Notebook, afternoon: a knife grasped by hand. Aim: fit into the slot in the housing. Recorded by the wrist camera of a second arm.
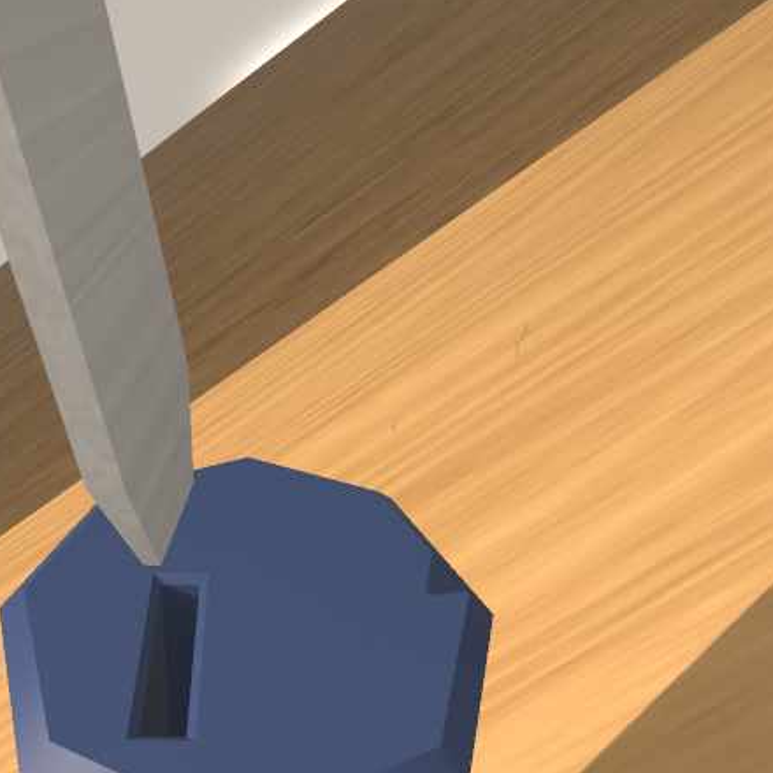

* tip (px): [170, 520]
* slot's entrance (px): [172, 646]
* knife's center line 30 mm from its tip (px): [35, 29]
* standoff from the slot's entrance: 11.4 mm
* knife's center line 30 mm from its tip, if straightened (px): [147, 17]
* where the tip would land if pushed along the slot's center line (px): [175, 646]
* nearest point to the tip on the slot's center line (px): [166, 520]
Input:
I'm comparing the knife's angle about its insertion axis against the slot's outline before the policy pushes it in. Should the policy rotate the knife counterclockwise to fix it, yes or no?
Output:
Yes.
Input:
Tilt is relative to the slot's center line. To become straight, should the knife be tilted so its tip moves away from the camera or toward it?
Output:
It should be tilted so its tip moves toward the camera.
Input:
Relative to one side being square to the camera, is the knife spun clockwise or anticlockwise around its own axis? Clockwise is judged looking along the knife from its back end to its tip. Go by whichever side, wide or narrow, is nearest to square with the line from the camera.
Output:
clockwise
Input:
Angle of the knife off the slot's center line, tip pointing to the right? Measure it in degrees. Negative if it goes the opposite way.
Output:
10
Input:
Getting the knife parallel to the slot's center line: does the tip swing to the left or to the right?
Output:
left
